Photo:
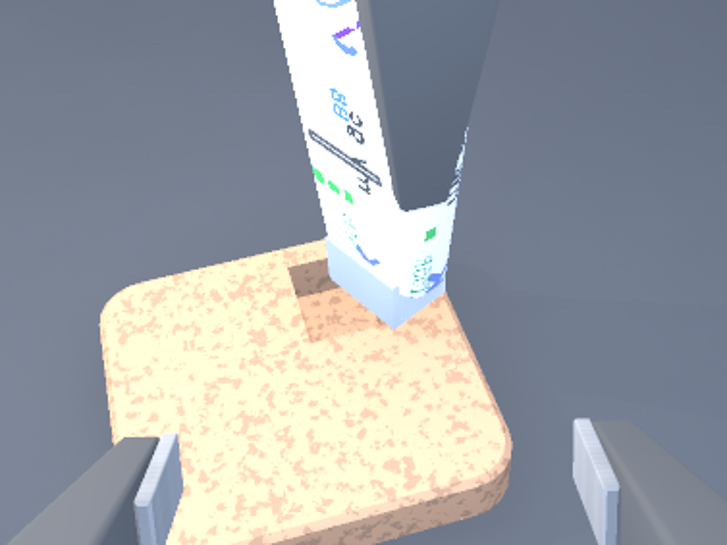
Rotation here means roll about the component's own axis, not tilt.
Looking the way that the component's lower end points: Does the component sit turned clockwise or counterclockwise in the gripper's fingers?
Counterclockwise
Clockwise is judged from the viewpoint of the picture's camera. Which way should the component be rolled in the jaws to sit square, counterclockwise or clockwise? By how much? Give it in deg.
Clockwise, 27°
